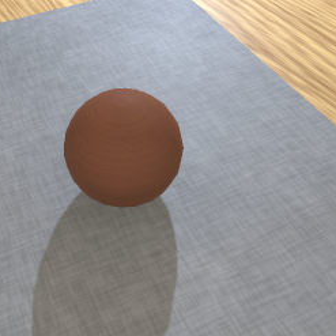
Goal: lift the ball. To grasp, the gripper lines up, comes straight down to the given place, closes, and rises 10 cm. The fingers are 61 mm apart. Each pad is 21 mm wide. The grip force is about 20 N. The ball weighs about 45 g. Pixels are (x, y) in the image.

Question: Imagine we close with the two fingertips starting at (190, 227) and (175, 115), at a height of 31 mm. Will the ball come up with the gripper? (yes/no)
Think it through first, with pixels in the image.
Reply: Way in: a finger hits the ball at (151, 96).
Answer: no
